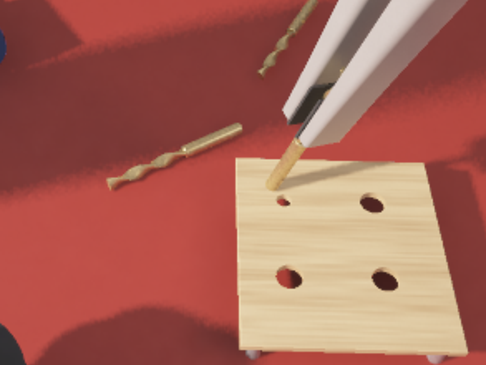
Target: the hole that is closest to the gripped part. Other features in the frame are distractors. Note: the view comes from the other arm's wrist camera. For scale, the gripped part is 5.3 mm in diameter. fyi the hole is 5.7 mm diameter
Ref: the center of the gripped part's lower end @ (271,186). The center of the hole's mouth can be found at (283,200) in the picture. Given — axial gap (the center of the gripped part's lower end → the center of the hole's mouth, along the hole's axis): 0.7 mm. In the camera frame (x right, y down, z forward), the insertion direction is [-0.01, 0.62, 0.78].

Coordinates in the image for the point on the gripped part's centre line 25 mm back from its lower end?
(298,145)
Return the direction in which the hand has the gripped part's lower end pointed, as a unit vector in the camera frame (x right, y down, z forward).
[-0.29, 0.56, 0.77]
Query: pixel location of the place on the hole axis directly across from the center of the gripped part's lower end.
(284,199)
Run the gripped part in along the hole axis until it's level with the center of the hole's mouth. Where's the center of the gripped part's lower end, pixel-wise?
(270,187)
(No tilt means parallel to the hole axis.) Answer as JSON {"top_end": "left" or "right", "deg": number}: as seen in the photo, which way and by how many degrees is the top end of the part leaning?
{"top_end": "right", "deg": 17}
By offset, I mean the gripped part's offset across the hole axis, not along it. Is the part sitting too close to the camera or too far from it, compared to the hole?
Too far
